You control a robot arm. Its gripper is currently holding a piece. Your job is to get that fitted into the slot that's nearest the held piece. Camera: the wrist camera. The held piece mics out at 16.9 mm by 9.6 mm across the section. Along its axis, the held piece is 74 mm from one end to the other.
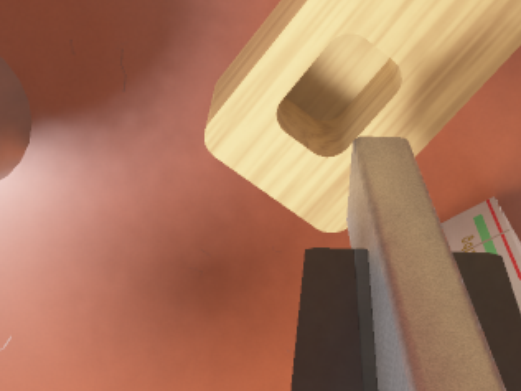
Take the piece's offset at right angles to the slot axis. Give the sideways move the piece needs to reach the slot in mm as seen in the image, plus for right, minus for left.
-4.3 mm
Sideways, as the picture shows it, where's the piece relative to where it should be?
Too far right
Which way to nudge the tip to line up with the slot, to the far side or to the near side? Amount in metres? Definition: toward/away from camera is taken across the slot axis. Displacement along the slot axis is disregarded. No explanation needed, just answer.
near side, 0.0088 m
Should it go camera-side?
Yes.
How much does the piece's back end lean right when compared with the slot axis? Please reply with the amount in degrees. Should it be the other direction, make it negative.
2
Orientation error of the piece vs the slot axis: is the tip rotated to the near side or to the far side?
far side
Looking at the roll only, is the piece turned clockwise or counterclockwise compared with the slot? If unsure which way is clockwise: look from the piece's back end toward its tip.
counterclockwise
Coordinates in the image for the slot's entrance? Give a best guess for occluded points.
[338, 97]
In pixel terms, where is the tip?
[377, 182]
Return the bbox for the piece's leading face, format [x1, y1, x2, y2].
[349, 138, 405, 224]
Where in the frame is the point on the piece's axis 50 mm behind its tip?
[421, 346]
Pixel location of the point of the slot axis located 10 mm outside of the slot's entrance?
[341, 117]
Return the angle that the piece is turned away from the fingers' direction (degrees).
24°
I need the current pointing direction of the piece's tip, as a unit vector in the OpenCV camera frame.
[0.02, -0.42, 0.91]
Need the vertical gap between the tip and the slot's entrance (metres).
0.0200 m
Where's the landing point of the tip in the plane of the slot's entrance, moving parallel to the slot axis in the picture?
[368, 136]
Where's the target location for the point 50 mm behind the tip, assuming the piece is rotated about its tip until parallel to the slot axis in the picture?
[412, 362]
